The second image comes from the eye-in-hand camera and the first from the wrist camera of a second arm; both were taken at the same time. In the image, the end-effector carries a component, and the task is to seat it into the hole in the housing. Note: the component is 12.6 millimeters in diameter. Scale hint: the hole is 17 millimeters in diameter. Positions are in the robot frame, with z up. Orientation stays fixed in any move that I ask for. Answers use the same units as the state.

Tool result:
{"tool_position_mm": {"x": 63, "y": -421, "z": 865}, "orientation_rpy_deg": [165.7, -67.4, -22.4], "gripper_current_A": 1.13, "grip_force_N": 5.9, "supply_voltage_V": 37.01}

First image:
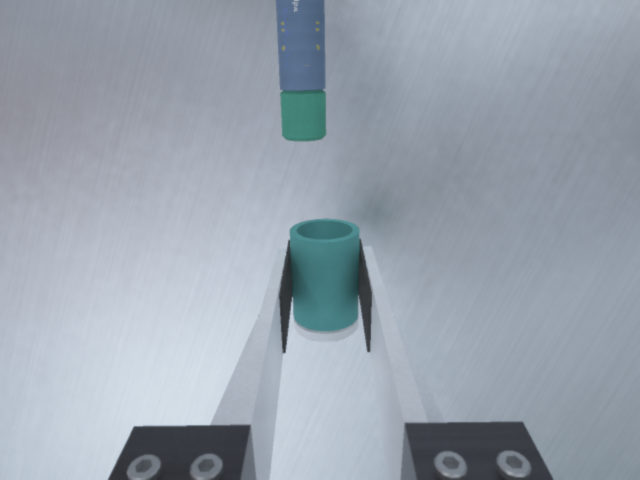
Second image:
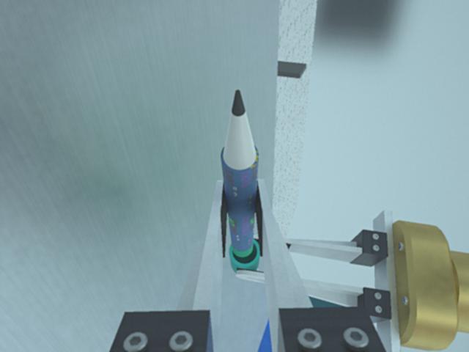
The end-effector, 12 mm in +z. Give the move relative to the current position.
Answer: {"x": 0, "y": 0, "z": 12}
